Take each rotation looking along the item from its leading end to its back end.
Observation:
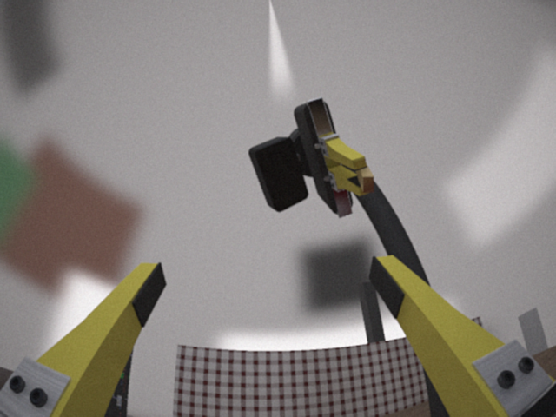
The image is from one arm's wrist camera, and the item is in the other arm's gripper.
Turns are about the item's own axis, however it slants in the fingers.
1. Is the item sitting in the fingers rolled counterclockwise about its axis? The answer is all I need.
no
